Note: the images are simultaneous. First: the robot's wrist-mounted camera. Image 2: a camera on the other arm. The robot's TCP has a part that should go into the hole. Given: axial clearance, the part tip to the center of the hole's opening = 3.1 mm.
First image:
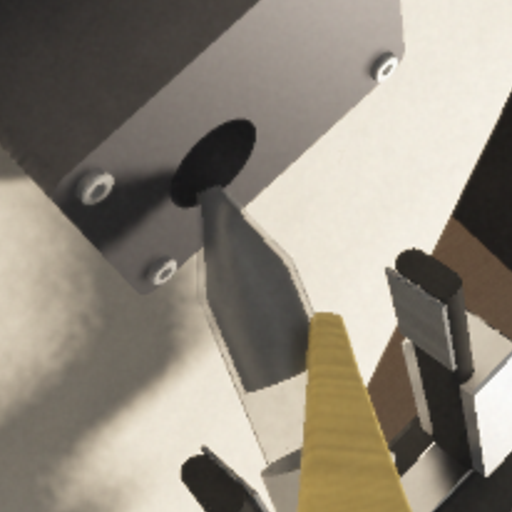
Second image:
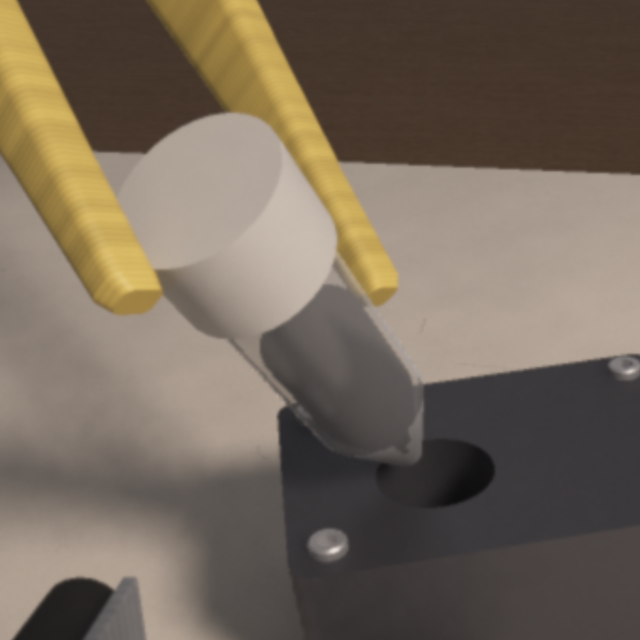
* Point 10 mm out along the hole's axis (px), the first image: [256, 207]
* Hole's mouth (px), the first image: [213, 164]
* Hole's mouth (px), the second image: [435, 471]
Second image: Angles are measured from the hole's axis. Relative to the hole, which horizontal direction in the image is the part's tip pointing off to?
Right
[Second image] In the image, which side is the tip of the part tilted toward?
Right
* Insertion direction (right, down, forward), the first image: [-0.67, -0.70, 0.25]
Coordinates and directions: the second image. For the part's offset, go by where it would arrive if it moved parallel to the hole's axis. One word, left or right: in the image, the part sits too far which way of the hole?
left
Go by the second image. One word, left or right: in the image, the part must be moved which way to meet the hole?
right
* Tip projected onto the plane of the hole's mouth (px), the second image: [410, 471]
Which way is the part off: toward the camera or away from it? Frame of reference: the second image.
Away from the camera, 1 mm.
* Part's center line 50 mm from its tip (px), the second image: [222, 222]
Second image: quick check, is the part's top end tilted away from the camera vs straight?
no
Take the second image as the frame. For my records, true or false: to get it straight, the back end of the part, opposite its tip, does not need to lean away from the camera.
False
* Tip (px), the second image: [408, 453]
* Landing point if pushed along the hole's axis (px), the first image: [195, 176]
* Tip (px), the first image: [209, 189]
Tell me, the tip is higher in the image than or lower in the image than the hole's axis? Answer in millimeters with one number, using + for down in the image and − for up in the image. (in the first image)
+3
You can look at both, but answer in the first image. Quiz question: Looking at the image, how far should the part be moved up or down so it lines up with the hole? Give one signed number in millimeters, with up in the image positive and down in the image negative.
+3 mm
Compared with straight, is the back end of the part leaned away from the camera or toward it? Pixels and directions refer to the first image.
Away from the camera
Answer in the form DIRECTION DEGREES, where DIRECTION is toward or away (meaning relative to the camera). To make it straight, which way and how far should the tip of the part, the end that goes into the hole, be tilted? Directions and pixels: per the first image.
away 19.8
